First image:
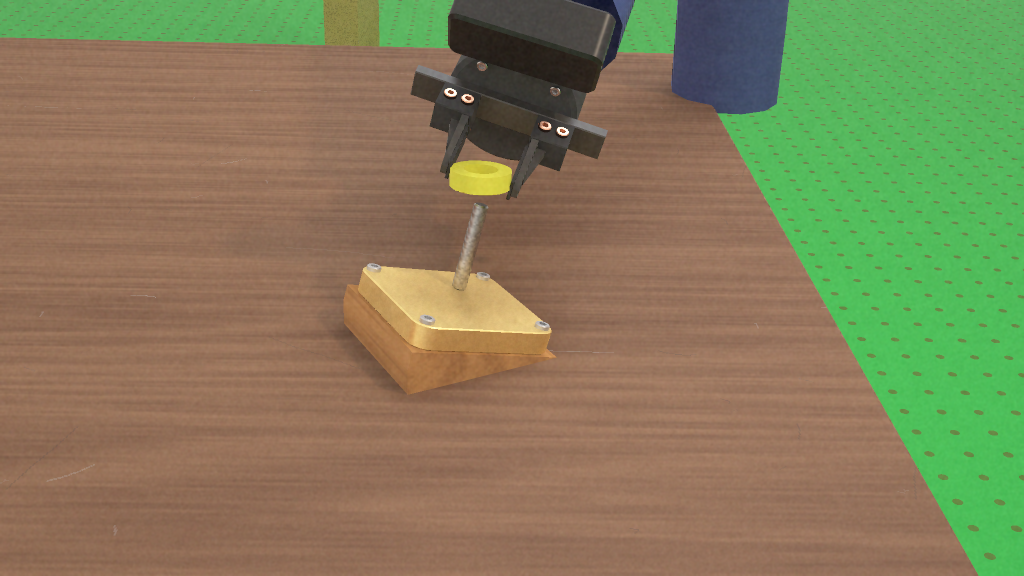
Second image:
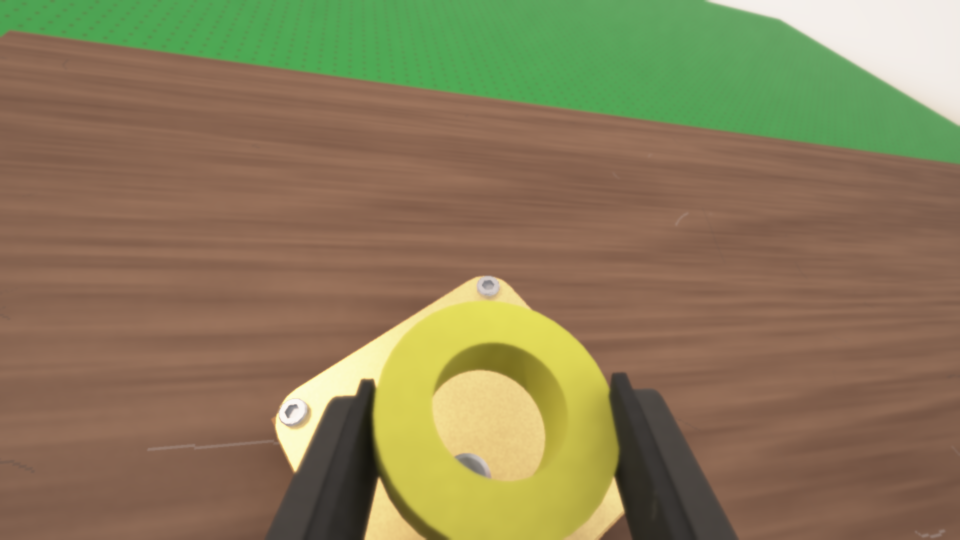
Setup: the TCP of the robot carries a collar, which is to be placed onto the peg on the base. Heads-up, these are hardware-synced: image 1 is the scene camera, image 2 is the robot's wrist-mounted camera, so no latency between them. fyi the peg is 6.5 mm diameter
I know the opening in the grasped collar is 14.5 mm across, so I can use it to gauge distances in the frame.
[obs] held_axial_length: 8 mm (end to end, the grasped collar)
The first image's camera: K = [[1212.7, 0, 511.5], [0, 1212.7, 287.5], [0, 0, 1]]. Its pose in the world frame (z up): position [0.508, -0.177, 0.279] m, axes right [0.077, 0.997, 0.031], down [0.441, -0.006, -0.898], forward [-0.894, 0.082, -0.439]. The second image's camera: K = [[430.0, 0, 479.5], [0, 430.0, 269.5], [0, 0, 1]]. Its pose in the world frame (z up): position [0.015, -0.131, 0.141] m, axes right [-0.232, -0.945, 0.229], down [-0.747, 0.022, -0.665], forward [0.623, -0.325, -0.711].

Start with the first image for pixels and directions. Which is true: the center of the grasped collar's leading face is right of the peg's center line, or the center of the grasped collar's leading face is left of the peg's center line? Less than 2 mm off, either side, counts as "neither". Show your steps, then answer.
Leading end at (480, 186), peg at (481, 204)
Gap along the axis ≈ 8.4 mm
Pushed straight on, it lands at (474, 205)
Its miss has a component of 6.3 px left
Scale that way ≈ 2.36 px/mm
Offset = 6.3 / 2.36 = 2.7 mm
So: left
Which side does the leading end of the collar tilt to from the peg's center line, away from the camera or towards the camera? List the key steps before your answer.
Leading end at (480, 186)
10 mm back along its center line: (481, 163)
If it were straight, that would be at (486, 163)
The difference has a component of 0.3 px towards the camera
At about 0.52 px/mm, that's 0.3 / 0.52 = 0.6 mm
Its rear end leans asin(0.6 / 10) = 3° that way, so its leading end points away from the camera
So: away
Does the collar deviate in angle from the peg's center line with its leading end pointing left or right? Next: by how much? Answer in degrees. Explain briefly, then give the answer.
Leading end at (480, 186)
10 mm back along its center line: (481, 163)
If it were straight, that would be at (486, 163)
The difference has a component of 4.8 px left
At about 2.4 px/mm, that's 4.8 / 2.4 = 2.0 mm
Its rear end leans asin(2.0 / 10) = 12° that way, so its leading end points right
So: 12° right
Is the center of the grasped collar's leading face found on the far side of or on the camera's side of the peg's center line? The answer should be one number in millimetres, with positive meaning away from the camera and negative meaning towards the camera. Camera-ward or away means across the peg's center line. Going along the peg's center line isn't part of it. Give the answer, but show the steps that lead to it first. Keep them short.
Leading end at (480, 186), peg at (481, 204)
Gap along the axis ≈ 8.4 mm
Pushed straight on, it lands at (474, 205)
Its miss has a component of 2.4 px towards the camera
Scale that way ≈ 0.58 px/mm
Offset = 2.4 / 0.58 = 4.1 mm
So: -4.1
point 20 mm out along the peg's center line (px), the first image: (493, 159)
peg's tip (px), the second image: (466, 478)
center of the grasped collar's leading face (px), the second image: (485, 428)
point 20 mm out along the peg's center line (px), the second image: (463, 445)
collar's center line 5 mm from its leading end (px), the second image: (495, 413)
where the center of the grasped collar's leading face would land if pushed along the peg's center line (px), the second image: (484, 443)
